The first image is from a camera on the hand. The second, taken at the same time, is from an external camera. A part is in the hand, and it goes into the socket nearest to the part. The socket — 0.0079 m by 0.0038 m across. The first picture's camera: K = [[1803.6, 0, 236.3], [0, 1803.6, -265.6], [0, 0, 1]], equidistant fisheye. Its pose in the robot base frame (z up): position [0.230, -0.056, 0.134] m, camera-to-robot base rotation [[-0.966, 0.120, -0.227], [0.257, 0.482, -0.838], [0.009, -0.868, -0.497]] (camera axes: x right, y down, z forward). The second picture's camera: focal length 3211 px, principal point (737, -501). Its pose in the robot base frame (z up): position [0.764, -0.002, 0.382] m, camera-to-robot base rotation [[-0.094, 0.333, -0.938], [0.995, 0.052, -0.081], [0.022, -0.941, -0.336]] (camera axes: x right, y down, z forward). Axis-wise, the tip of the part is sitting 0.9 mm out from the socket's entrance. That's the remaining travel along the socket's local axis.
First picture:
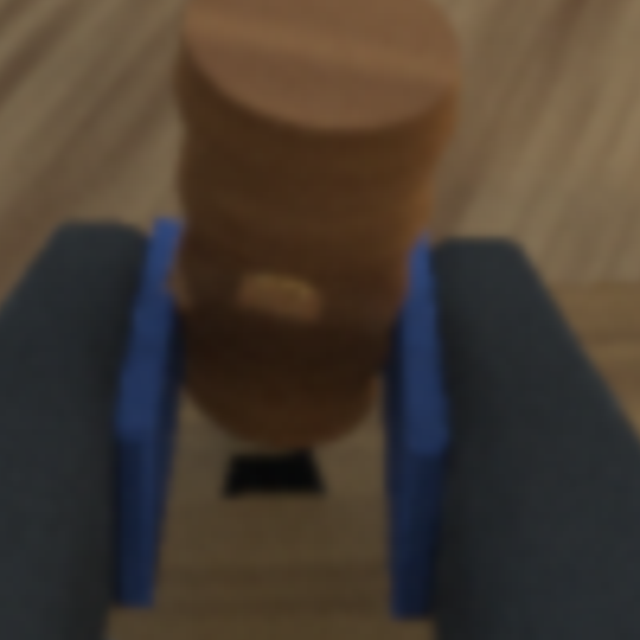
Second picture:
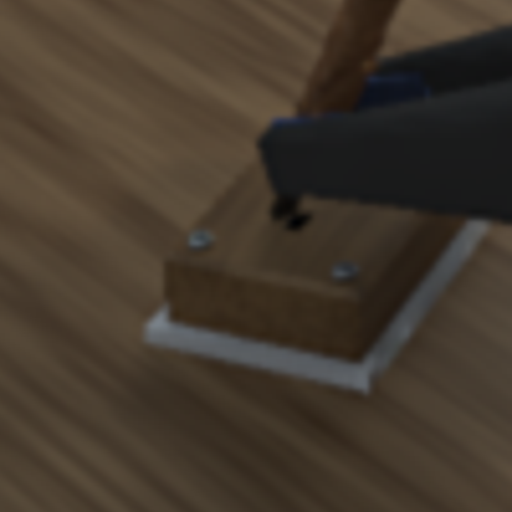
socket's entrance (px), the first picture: (273, 474)
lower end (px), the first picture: (272, 429)
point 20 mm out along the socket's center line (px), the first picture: (279, 305)
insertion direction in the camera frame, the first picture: [-0.01, 0.87, 0.50]
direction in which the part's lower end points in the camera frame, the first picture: [-0.02, 0.62, 0.78]
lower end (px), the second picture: (281, 213)
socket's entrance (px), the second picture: (298, 221)
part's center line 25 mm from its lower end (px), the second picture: (320, 122)
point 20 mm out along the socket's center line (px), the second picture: (295, 135)
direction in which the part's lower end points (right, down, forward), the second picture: [-0.37, 0.83, 0.42]
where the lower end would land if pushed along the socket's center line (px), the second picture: (281, 217)
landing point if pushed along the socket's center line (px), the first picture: (271, 436)

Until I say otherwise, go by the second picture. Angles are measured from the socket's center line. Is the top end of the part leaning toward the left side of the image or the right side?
Right side

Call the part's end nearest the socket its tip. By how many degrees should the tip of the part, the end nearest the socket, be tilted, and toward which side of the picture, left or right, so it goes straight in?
19° to the right

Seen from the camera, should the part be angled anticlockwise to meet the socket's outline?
Yes

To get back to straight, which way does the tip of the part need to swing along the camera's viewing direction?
Toward the camera

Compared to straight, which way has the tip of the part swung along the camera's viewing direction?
Away from the camera

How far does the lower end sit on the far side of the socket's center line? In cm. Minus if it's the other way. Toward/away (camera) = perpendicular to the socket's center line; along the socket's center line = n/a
0.18

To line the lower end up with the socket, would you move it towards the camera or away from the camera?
towards

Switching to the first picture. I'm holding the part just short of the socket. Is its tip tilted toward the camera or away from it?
Away from the camera.

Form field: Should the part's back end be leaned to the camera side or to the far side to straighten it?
The back end should be leaned 22° to the far side.
